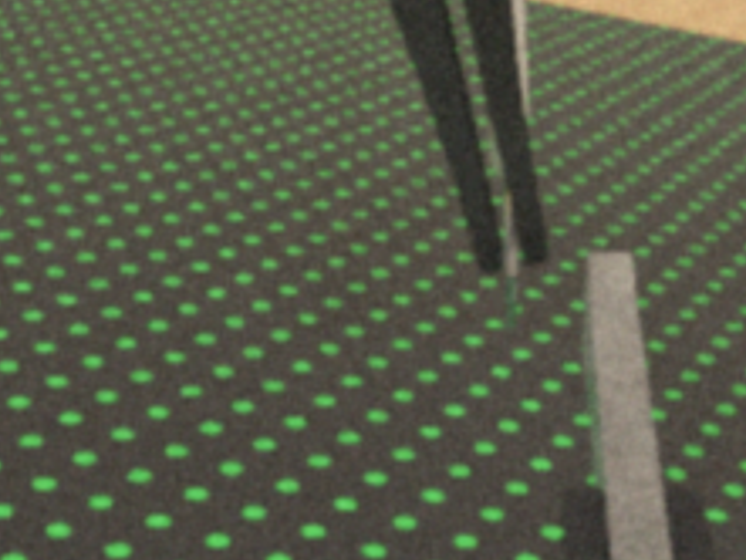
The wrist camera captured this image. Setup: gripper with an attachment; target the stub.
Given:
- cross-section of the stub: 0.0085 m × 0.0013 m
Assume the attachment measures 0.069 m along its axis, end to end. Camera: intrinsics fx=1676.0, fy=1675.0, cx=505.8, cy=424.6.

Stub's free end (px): (510, 302)
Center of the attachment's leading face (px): (606, 297)
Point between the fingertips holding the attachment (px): (629, 510)
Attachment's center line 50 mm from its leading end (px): (631, 542)
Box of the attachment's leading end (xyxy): [582, 251, 631, 342]
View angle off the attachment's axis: 29°
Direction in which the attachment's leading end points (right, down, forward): [0.00, -0.54, 0.84]
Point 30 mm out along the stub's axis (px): (511, 411)
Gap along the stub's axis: 25 mm
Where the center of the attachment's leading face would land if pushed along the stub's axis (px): (597, 217)
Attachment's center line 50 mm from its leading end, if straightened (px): (633, 527)
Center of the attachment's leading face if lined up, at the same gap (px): (511, 389)

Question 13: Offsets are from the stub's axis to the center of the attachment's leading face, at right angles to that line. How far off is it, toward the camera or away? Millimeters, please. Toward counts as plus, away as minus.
+12 mm

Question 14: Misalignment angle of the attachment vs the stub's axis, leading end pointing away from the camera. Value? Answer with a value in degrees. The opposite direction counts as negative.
-2

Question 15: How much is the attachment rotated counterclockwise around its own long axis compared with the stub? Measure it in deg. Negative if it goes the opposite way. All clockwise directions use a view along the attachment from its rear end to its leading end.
-1

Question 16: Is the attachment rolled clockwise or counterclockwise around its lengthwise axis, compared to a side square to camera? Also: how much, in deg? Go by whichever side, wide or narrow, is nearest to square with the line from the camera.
Clockwise, 7°
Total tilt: 2°
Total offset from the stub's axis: 17 mm
